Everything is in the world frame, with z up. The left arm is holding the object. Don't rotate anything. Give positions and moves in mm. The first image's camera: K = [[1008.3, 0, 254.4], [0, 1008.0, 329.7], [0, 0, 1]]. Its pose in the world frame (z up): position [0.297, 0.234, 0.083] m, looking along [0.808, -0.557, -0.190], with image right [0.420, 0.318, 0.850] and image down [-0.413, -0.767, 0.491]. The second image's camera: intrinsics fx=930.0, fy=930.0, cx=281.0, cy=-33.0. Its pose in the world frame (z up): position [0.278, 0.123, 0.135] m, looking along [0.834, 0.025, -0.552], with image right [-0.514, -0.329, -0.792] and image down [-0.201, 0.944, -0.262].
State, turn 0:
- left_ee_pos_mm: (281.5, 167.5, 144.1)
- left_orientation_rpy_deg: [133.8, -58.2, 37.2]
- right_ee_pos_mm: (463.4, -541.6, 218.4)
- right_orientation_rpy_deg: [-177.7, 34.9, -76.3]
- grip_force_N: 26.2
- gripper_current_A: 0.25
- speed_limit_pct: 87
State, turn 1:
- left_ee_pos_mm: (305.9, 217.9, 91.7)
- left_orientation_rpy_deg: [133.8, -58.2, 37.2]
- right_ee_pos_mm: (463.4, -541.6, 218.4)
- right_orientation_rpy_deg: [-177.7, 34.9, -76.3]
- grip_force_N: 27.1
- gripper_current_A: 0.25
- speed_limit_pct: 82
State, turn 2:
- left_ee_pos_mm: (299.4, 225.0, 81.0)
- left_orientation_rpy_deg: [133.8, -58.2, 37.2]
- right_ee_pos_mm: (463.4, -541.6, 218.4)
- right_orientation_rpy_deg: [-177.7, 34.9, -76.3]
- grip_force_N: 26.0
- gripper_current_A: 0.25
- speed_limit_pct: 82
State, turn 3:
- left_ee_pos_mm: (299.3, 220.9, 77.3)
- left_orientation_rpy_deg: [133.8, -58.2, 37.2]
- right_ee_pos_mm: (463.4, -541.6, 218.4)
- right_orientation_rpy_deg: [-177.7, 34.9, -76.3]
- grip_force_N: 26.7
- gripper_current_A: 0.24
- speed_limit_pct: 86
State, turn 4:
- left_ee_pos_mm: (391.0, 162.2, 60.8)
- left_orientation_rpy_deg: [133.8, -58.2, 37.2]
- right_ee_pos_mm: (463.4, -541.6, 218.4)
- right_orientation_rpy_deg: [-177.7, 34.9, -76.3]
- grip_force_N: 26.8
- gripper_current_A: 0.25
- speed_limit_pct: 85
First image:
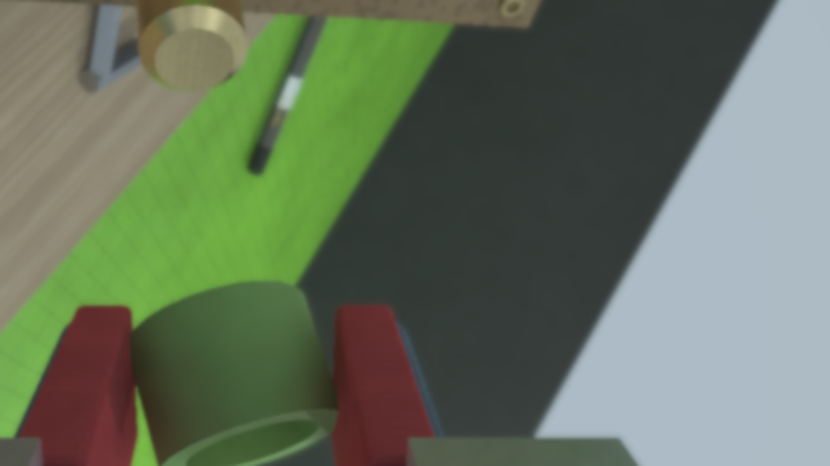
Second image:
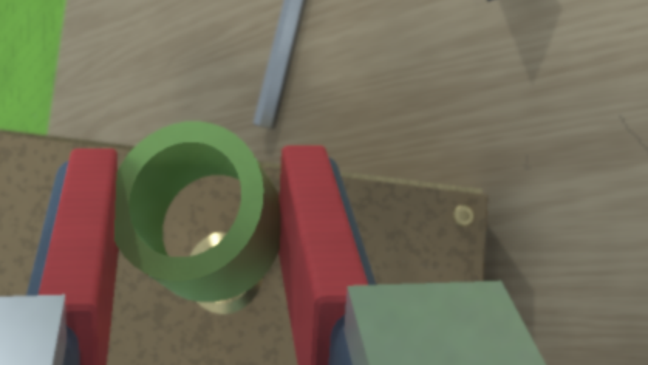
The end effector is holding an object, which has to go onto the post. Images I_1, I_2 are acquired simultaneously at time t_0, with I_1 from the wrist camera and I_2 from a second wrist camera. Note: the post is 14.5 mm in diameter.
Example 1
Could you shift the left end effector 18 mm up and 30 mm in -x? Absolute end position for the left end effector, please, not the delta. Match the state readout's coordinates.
(361.0, 162.2, 78.8)
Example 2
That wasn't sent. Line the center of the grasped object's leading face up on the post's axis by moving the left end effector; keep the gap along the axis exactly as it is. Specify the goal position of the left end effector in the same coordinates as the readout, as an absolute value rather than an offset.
(387.8, 169.4, 60.3)
